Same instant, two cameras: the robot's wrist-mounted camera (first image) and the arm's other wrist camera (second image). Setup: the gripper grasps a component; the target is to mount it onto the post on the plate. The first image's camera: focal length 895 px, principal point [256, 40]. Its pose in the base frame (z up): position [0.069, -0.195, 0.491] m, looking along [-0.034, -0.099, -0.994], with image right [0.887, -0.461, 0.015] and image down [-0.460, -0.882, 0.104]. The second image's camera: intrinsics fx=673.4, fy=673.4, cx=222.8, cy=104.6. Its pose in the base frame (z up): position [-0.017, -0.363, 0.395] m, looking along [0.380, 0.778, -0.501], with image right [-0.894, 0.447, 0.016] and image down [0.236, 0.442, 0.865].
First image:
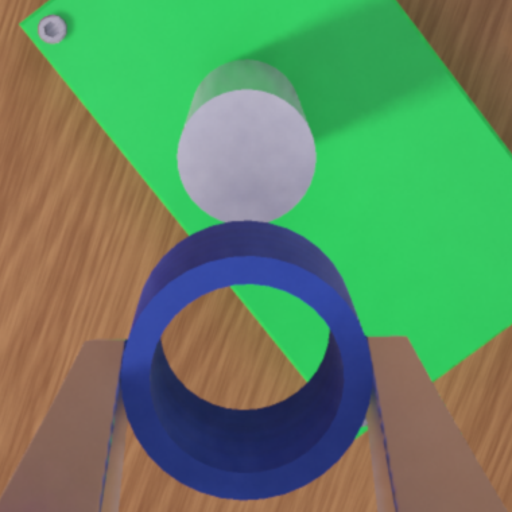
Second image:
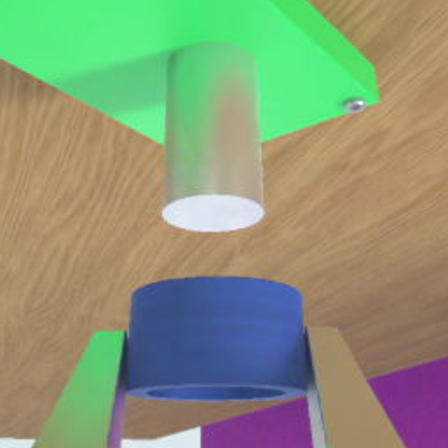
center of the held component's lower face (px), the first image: [245, 327]
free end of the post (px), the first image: [246, 158]
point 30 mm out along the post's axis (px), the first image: [247, 207]
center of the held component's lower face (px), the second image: [216, 296]
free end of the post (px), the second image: [213, 214]
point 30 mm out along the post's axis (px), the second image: [214, 346]
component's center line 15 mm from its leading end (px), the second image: [216, 380]
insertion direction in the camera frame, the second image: [-0.02, -0.87, 0.50]
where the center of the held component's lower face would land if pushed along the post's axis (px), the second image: [215, 180]
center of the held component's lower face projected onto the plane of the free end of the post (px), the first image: [244, 269]

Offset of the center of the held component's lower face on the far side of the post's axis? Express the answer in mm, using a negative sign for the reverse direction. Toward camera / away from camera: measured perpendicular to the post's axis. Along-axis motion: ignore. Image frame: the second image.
-20.0

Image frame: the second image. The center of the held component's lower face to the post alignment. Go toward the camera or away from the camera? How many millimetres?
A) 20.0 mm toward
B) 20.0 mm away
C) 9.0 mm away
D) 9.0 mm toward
B

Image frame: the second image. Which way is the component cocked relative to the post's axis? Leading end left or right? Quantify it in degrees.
right, 1 degree

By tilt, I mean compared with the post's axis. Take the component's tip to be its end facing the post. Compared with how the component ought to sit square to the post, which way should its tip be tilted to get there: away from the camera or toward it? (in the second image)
Away from the camera

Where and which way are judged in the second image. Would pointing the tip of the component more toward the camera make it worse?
Yes
